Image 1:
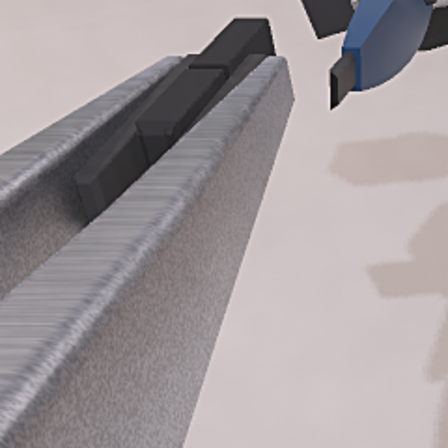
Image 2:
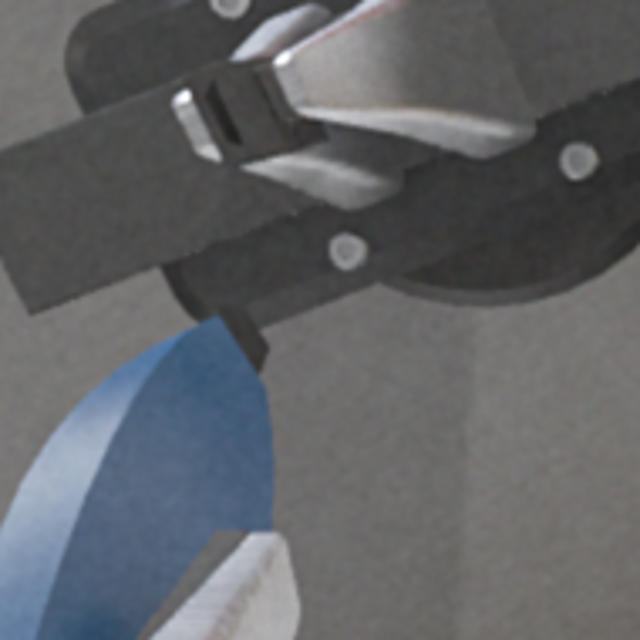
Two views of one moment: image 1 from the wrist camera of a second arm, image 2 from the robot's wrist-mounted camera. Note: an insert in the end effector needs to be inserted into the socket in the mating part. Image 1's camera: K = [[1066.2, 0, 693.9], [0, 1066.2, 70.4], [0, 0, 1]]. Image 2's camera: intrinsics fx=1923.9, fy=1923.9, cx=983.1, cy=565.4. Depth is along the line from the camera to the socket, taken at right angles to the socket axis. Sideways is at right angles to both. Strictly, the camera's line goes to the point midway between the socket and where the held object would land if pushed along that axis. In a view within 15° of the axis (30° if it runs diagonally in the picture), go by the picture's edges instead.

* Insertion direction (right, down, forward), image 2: [-0.05, -0.28, 0.96]
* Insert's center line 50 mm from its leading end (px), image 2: (136, 561)
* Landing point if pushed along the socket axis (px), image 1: (273, 181)
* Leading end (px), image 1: (333, 90)

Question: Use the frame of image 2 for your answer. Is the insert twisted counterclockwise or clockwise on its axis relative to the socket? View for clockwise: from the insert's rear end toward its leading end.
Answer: Counterclockwise

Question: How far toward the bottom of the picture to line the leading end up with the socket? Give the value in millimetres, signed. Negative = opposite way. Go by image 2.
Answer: -17

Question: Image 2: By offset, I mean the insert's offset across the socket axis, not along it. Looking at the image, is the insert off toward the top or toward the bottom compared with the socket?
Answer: It's off toward the bottom of the image.
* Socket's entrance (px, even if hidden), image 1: (259, 53)
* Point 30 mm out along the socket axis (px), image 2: (98, 136)
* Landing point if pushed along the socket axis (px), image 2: (320, 282)
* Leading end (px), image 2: (245, 319)
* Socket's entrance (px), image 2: (222, 116)

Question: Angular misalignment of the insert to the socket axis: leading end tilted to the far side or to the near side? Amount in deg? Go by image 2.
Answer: Far side, 6°

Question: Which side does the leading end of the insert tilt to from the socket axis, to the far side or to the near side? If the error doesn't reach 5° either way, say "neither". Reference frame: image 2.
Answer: Far side
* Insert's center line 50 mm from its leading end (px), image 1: (401, 10)

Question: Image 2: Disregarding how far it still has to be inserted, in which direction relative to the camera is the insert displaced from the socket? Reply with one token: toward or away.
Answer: toward

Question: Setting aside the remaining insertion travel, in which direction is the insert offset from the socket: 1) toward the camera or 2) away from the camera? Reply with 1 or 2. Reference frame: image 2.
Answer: 1

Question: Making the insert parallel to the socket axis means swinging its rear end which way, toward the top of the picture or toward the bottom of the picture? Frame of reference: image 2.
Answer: Up

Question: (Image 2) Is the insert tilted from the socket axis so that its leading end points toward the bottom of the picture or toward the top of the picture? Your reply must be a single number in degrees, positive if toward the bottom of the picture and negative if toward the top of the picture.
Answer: -11

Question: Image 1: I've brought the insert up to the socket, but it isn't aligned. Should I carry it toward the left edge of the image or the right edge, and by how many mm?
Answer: The left edge, 10 mm
